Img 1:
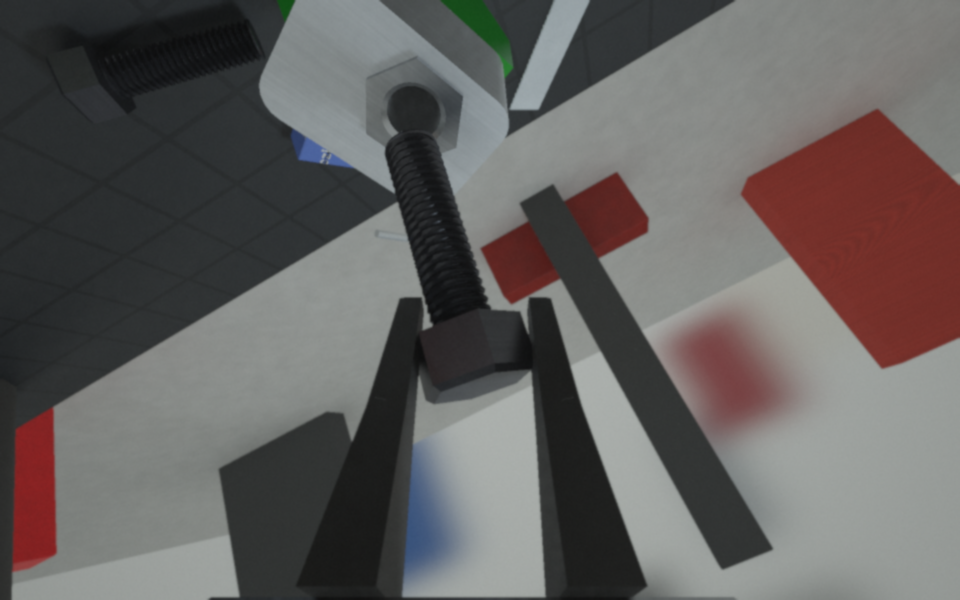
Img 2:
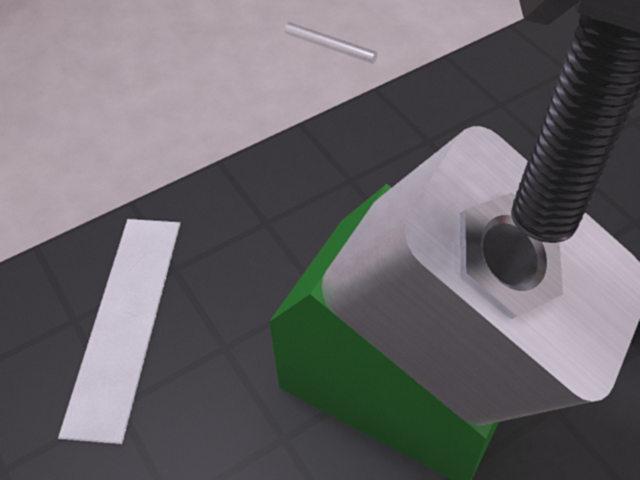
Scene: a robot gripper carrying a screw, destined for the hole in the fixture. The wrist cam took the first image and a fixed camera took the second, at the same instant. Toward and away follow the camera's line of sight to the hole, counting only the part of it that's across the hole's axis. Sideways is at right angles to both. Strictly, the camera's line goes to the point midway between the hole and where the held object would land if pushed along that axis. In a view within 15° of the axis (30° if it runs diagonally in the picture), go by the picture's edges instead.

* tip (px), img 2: (543, 219)
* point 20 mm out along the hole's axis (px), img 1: (407, 140)
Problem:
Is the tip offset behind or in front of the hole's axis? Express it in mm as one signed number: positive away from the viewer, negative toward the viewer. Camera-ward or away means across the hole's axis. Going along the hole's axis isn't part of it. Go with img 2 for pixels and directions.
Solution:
2.0
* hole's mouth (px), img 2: (514, 252)
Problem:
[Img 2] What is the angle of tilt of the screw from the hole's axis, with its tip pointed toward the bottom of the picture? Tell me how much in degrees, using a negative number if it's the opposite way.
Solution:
27.7
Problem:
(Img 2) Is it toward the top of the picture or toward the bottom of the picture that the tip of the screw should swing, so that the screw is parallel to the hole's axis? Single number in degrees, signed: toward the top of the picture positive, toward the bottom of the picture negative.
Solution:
27.7
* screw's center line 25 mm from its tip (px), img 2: (569, 155)
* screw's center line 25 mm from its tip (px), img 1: (427, 204)
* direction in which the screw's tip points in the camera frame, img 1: [-0.28, -0.89, 0.35]
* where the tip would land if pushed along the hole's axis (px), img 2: (511, 236)
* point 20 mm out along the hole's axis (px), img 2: (558, 230)
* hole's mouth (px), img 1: (413, 115)
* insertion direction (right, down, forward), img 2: [-0.41, 0.33, 0.85]
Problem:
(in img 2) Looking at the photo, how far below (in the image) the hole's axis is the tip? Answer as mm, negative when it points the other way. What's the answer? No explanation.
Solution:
-4.7
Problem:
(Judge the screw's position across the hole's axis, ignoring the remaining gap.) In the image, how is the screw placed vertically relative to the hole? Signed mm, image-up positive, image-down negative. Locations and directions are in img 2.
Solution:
+4.7 mm
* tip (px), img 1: (410, 147)
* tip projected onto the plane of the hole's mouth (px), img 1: (414, 129)
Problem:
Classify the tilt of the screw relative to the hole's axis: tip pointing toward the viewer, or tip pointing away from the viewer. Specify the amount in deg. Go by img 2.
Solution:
6.5° away
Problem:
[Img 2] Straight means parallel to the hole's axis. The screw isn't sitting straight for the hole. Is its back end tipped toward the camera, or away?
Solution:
Toward
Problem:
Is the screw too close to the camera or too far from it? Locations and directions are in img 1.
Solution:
Too far
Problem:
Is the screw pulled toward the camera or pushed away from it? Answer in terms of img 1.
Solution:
pushed
